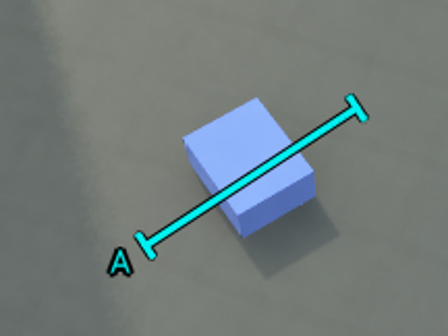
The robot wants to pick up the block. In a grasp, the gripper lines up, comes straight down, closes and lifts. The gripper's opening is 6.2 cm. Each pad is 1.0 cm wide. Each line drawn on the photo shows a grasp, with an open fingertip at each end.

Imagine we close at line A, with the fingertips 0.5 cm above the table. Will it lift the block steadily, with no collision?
Yes
